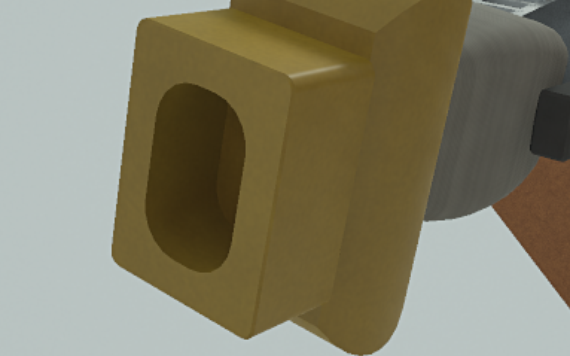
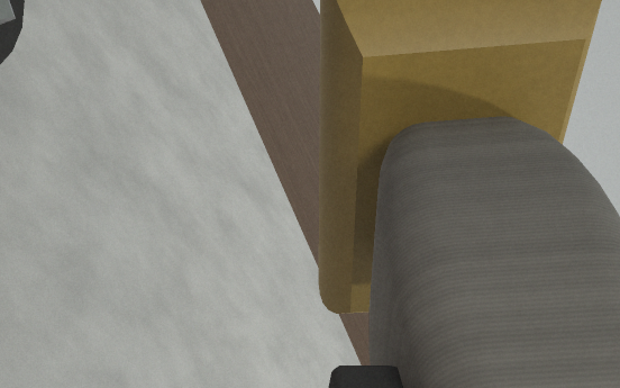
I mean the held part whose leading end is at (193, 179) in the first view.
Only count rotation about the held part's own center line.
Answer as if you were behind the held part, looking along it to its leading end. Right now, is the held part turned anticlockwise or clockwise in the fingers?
anticlockwise

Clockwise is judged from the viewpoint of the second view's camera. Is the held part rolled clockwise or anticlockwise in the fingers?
anticlockwise
